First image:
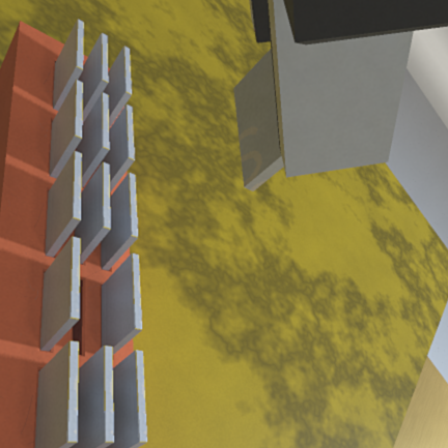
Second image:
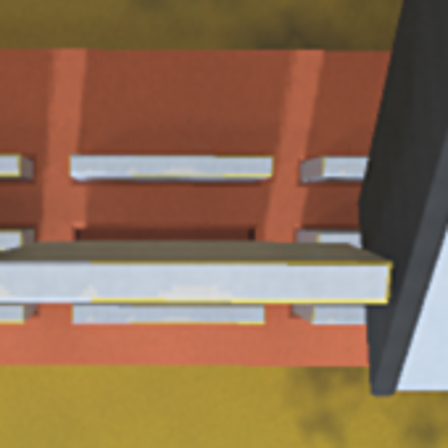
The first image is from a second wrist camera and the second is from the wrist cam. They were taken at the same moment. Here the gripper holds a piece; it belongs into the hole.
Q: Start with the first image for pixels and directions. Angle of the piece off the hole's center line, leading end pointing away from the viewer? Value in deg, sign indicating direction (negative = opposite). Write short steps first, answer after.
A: If it were straight, the piece would be seen about 60° from end-on
It's seen about 57° from end-on
Its rear end leans 60 - 57 = 3° toward the viewer, so its leading end points away from the viewer
=> +3

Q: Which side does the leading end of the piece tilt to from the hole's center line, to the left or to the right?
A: left
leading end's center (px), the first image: [242, 138]
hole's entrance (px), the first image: [78, 314]
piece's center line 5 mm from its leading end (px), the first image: [259, 122]
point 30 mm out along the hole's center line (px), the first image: [126, 263]
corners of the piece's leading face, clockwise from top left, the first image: [233, 88], [241, 93], [252, 192], [243, 187]
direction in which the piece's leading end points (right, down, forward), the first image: [-0.71, 0.35, 0.61]
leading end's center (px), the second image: [191, 256]
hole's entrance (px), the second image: [165, 238]
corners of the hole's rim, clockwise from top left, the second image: [75, 227], [256, 228], [255, 249], [75, 248]
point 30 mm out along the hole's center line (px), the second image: [172, 243]
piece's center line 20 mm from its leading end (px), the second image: [181, 270]
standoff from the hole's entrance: 78.4 mm
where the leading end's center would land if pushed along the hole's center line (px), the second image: [165, 237]
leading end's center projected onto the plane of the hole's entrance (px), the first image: [78, 314]
